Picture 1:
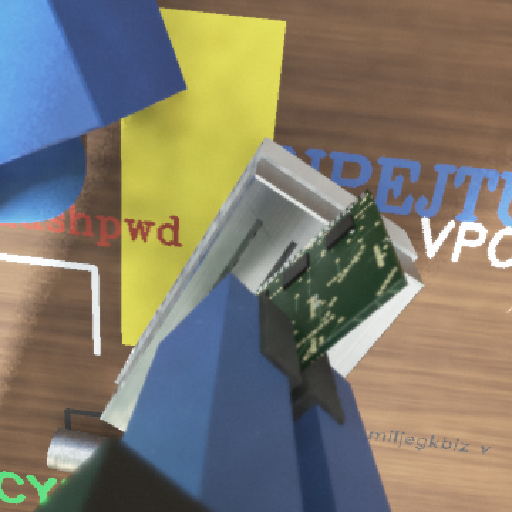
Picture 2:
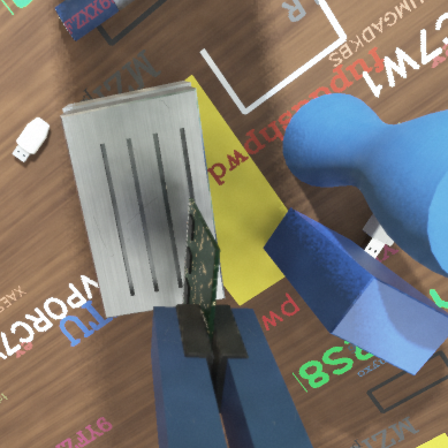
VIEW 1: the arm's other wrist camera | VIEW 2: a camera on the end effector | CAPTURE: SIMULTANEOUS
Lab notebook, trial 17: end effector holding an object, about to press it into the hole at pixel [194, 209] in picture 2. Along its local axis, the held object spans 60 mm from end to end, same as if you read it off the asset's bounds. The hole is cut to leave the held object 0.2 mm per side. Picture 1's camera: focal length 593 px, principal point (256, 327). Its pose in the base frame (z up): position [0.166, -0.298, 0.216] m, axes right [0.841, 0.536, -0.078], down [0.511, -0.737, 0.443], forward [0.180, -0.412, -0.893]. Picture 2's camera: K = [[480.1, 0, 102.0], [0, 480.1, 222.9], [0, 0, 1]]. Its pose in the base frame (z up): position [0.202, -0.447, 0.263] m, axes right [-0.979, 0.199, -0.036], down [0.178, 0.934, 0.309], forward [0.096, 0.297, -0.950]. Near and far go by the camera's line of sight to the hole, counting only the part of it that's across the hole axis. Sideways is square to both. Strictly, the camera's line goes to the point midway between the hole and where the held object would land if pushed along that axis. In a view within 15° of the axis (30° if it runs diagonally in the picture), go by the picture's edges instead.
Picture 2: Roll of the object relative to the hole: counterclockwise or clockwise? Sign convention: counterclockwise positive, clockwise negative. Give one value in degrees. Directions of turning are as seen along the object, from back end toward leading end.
-12

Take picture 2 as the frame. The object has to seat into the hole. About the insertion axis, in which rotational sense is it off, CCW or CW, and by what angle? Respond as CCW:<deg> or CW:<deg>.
CW:12

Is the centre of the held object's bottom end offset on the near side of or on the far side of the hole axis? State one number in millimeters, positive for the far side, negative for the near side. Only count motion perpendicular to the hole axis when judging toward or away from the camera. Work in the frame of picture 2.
23.9

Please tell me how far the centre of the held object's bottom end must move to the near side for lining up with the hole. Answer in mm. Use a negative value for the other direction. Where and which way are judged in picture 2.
23.9
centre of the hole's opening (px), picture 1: (195, 318)
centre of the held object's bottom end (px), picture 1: (265, 286)
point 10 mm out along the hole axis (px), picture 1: (189, 333)
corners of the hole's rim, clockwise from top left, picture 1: (255, 221), (261, 225), (144, 400), (139, 397)
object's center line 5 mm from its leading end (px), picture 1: (264, 293)
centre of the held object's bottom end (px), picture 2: (185, 278)
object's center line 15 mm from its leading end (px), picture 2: (190, 293)
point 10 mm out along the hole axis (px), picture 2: (197, 216)
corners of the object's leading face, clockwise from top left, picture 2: (188, 201), (192, 201), (182, 348), (179, 348)
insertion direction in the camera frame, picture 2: [0.04, -0.31, 0.95]
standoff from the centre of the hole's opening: 13.6 mm
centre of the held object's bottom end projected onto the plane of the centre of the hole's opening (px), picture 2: (181, 266)
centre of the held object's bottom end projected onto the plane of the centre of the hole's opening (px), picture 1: (268, 268)

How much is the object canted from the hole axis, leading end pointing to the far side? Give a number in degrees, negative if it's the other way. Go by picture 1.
0
